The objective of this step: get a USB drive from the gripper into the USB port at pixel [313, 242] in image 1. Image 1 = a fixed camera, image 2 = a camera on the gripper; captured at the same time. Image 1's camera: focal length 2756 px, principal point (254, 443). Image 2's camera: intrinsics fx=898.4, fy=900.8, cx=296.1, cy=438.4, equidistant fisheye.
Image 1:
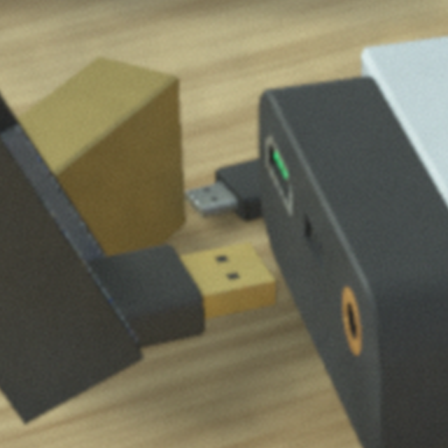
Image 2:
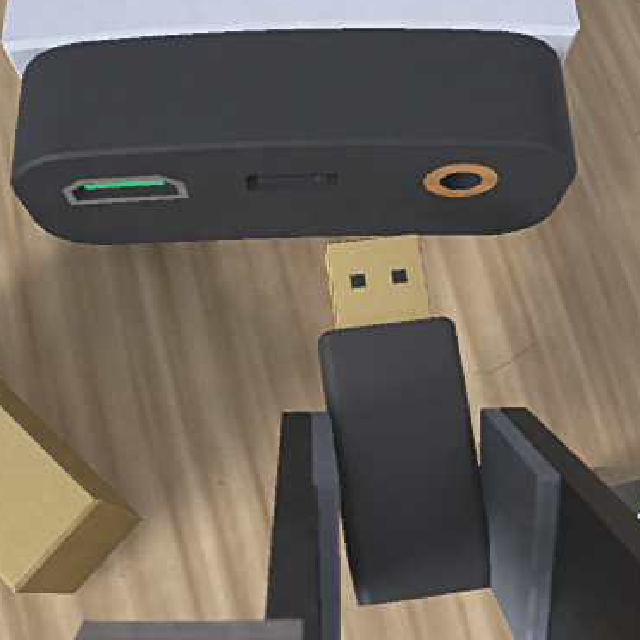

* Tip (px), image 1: (263, 272)
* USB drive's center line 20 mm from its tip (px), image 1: (137, 299)
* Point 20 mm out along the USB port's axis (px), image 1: (187, 261)
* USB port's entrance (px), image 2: (292, 182)
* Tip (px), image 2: (370, 243)
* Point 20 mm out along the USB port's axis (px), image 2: (295, 321)
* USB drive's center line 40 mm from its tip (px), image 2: (418, 553)
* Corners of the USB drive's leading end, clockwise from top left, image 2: (325, 242), (417, 232), (414, 245), (324, 255)
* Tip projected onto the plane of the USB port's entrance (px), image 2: (366, 173)
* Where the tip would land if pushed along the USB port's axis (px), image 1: (329, 263)

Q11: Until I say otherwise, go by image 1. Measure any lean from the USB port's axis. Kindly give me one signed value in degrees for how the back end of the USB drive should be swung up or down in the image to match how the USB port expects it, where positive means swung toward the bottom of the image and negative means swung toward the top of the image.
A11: -3°

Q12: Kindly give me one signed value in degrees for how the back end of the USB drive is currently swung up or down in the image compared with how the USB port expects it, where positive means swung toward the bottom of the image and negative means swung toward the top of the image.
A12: +3°

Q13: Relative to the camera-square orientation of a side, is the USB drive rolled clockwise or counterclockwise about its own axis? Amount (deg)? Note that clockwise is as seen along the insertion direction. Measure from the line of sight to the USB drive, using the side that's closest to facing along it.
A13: Clockwise, 33 deg

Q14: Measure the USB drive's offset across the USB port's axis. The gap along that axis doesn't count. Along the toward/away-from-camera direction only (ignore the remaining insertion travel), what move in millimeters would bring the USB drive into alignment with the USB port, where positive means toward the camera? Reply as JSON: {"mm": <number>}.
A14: {"mm": -9.7}

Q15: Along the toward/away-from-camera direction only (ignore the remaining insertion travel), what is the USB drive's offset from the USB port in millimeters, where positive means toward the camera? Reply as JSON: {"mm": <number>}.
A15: {"mm": 9.7}

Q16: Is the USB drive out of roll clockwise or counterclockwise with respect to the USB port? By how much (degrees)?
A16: 0 deg

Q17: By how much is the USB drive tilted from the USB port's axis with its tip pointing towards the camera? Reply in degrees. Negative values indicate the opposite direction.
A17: -5
